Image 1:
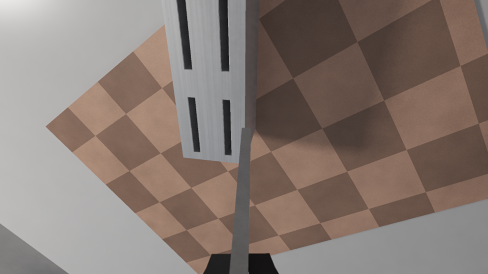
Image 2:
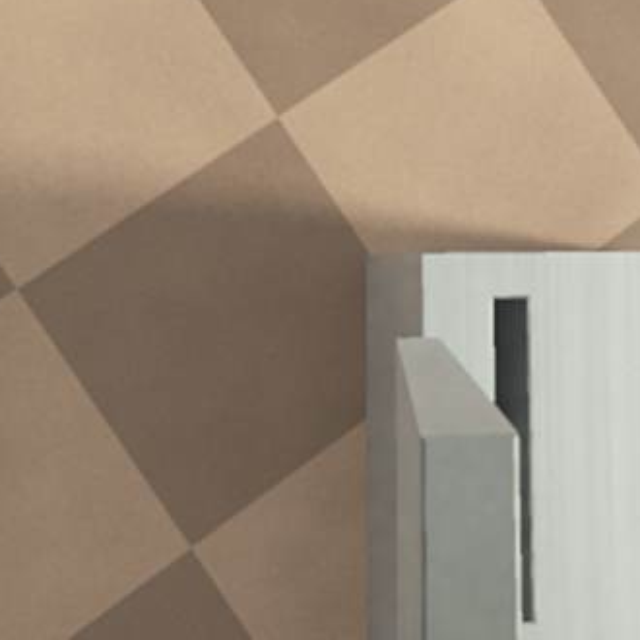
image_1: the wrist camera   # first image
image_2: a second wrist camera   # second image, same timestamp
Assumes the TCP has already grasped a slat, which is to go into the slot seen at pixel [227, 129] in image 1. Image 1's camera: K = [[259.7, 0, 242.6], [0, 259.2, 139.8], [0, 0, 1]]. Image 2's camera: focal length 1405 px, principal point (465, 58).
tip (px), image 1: (246, 162)
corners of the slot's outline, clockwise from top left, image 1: (222, 99), (230, 100), (231, 155), (224, 155)
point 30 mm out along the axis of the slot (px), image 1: (214, 155)
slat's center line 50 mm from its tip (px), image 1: (242, 251)
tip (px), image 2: (419, 543)
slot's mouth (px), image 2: (512, 458)
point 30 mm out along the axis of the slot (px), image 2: (581, 498)
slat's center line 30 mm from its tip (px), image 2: (430, 622)
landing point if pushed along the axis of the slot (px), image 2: (367, 484)
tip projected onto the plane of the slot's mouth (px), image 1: (256, 128)
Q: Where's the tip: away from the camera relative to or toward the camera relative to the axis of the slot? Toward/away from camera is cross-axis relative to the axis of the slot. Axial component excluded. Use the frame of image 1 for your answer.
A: toward
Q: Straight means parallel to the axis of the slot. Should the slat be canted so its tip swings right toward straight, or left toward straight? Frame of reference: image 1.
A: Right
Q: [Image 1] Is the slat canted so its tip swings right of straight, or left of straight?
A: Left
